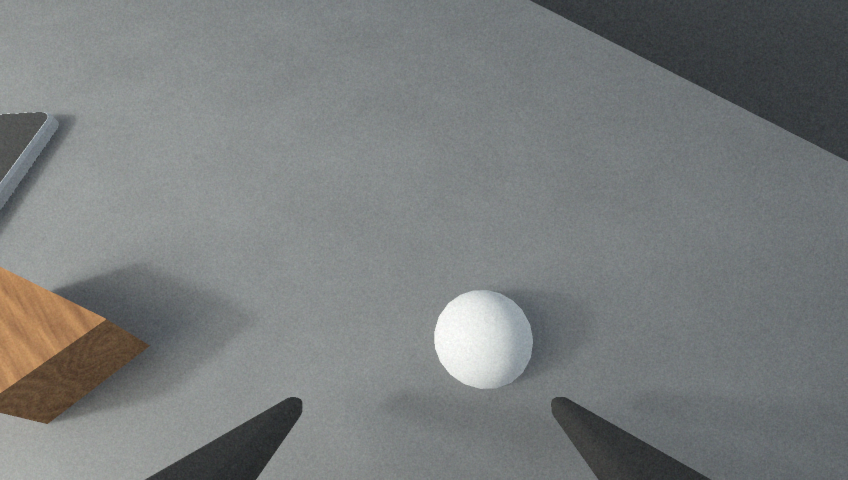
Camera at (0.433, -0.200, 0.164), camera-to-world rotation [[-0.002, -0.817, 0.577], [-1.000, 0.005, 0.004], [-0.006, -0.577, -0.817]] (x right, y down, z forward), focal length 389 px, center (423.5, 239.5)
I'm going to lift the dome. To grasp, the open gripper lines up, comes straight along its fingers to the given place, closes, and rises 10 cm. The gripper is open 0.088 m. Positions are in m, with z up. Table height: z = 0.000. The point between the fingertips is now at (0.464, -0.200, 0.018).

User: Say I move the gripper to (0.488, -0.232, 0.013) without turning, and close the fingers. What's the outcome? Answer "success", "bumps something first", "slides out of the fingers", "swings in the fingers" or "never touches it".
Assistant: slides out of the fingers

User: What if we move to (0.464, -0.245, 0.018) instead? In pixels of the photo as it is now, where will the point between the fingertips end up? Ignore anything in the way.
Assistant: (552, 406)

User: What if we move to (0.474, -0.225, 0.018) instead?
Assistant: (492, 377)
